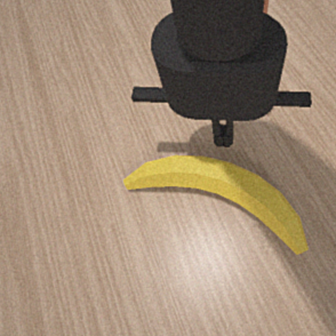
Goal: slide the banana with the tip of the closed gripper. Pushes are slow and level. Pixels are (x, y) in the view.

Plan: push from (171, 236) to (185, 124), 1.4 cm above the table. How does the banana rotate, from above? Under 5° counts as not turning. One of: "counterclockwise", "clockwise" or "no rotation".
clockwise
